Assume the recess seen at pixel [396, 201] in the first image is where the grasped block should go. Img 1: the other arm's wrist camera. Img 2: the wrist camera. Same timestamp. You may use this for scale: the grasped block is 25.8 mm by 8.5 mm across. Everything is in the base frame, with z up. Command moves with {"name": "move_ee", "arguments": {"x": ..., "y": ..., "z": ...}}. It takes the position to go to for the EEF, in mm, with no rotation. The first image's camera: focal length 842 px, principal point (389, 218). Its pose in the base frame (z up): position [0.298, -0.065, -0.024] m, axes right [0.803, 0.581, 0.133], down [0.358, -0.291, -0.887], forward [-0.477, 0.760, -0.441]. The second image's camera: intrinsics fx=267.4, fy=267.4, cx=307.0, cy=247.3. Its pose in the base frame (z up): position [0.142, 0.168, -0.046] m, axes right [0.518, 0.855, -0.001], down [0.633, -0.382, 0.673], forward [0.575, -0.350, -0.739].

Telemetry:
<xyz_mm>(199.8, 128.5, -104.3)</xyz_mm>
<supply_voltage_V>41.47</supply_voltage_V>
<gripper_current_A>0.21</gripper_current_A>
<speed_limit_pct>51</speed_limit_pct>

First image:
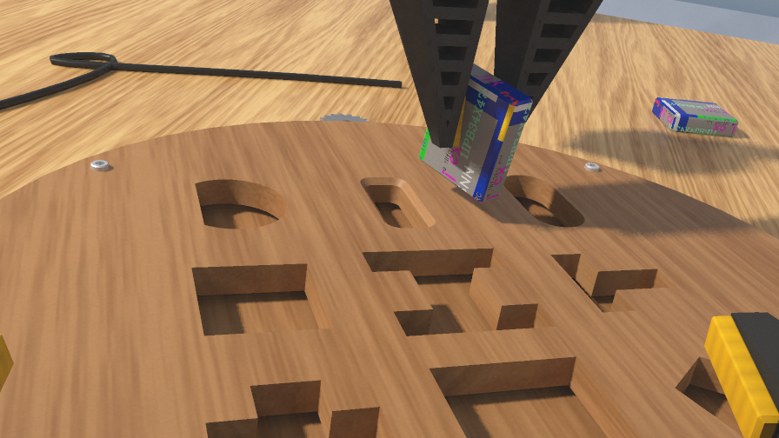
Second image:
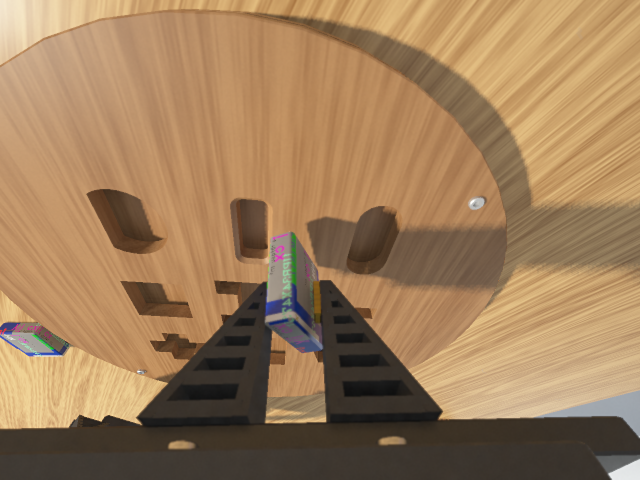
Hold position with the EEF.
{"name": "move_ee", "arguments": {"x": 199.8, "y": 128.5, "z": -104.3}}
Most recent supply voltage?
41.47 V
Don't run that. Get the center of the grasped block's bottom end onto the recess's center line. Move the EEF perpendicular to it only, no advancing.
{"name": "move_ee", "arguments": {"x": 188.7, "y": 116.0, "z": -104.3}}
